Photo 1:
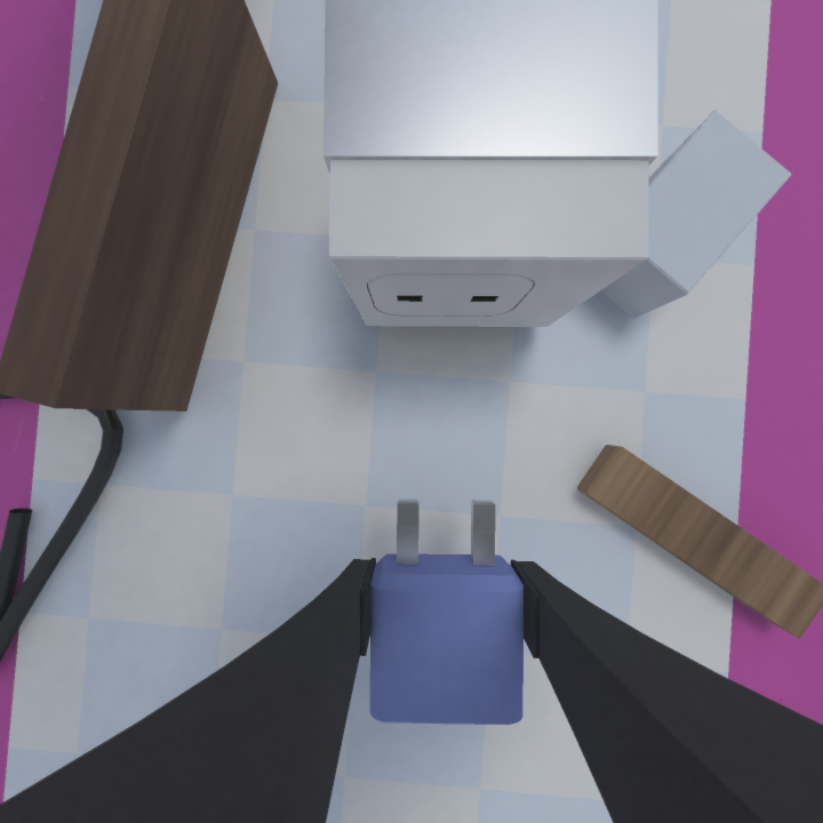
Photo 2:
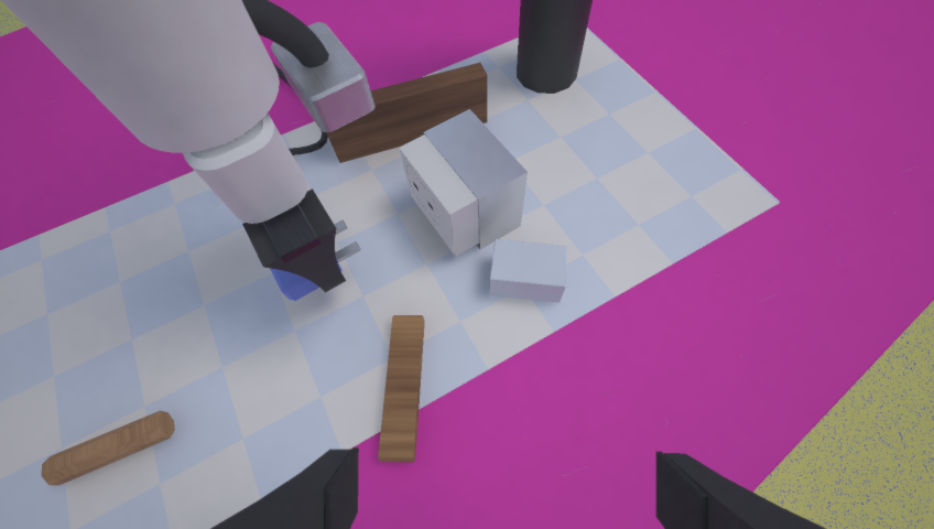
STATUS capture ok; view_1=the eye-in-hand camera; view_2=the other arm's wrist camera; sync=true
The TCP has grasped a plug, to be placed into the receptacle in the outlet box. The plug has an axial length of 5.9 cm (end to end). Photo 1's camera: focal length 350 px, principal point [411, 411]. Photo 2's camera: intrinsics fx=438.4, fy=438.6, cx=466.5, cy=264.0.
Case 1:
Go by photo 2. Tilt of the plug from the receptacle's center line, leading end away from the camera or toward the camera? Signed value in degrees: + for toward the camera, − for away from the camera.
0
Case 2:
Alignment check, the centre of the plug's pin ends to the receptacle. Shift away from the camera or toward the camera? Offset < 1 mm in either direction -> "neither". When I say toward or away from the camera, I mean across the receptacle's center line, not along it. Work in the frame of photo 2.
neither
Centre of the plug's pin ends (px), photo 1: [445, 500]
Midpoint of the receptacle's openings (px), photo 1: [447, 298]
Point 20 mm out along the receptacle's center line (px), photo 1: [446, 366]
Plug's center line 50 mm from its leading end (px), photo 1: [444, 672]
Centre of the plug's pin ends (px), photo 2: [352, 234]
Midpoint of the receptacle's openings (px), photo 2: [423, 195]
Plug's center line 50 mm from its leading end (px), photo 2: [287, 269]
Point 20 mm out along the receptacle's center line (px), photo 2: [399, 208]
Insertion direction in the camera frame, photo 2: [0.84, -0.50, 0.22]
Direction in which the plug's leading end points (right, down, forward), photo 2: [0.84, -0.50, 0.22]
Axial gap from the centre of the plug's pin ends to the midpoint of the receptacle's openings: 59.6 mm
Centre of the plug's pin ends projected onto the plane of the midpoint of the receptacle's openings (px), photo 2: [423, 196]
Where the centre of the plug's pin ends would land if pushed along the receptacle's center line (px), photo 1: [447, 298]
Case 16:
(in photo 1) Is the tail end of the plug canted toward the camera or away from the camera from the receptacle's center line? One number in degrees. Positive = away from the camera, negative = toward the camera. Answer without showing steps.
0
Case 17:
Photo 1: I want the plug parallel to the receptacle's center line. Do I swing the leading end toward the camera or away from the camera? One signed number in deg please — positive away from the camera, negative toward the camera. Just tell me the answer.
0
